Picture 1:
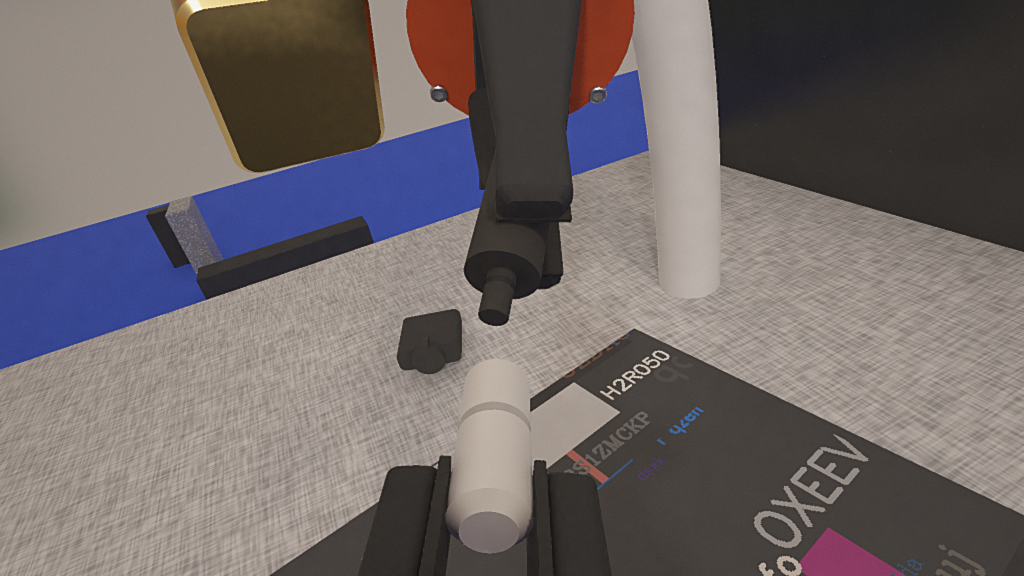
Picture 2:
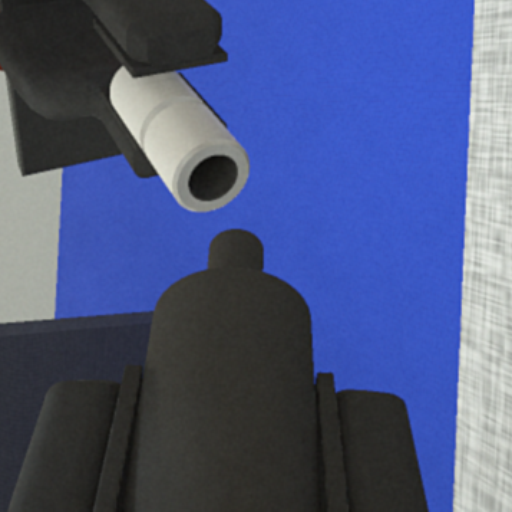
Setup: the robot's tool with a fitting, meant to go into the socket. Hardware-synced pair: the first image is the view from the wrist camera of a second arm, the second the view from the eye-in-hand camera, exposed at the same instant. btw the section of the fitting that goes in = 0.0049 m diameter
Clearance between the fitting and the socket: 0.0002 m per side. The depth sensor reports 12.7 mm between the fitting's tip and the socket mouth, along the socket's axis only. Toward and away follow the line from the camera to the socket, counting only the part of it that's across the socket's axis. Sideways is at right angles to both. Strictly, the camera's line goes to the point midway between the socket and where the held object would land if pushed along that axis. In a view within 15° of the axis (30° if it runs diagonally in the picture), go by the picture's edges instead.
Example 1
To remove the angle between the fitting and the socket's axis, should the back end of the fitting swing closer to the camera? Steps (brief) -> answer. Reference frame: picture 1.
Leading end at x=493, y=317
20 mm back along its center line: x=512, y=225
If it were straight, that would be at x=497, y=265
The difference has a component of 45.3 px closer to the camera
At about 5.05 px/mm, that's 45.3 / 5.05 = 9.0 mm
Its back end leans asin(9.0 / 20) = 27° that way, so its leading end points farther from the camera
Answer: no
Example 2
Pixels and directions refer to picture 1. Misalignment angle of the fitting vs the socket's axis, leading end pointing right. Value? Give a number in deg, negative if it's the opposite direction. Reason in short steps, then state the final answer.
Leading end at x=493, y=317
20 mm back along its center line: x=512, y=225
If it were straight, that would be at x=497, y=265
The difference has a component of 12.5 px right
At about 5.44 px/mm, that's 12.5 / 5.44 = 2.3 mm
Its back end leans asin(2.3 / 20) = 7° that way, so its leading end points left
Answer: -7
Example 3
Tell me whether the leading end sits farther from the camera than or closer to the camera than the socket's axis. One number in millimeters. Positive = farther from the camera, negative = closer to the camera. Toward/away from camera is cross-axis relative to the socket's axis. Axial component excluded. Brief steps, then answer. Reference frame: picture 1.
Picture 1: leading end at x=493, y=317, socket at x=496, y=384
Picture 2: leading end at x=236, y=247, socket at x=213, y=178
Let g be the gap along the axis, d the offset away from picture 1's camera, and s the offset to the right in picture 1
s ≈ -1.2 mm
In picture 1 it looks 10.2 mm out along the axis: 0.6 g - 0.8 d - 0.01 s = 10.2
In picture 2 it looks 6.2 mm out along the axis: 0.64 g + 0.38 d + 0.66 s = 6.2
Solving: g = 12.8 mm, d = -3.1 mm
Answer: -3.1
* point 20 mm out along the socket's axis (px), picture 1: x=500, y=313
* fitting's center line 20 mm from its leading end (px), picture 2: x=225, y=458
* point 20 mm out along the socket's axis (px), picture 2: x=305, y=297
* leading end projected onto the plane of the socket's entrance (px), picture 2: x=184, y=175
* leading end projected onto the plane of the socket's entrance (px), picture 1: x=489, y=364
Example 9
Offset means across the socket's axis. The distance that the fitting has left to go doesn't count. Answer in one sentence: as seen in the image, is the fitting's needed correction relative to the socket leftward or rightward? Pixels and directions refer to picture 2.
Its needed correction is rightward.
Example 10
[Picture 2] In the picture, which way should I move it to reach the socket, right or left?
right
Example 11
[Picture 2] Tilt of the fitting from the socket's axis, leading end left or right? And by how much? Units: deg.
right, 27°
